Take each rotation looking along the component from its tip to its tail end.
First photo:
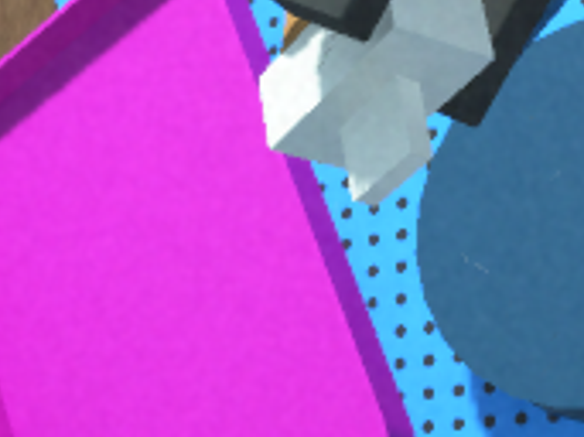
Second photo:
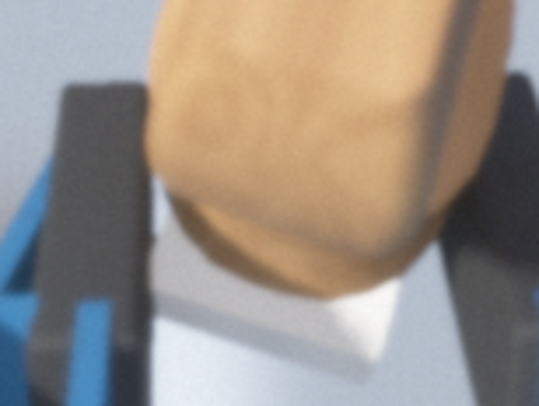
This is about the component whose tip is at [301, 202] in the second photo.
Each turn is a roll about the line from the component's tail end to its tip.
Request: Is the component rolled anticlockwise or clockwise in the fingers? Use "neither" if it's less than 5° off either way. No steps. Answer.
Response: Anticlockwise
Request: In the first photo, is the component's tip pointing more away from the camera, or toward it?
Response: Toward
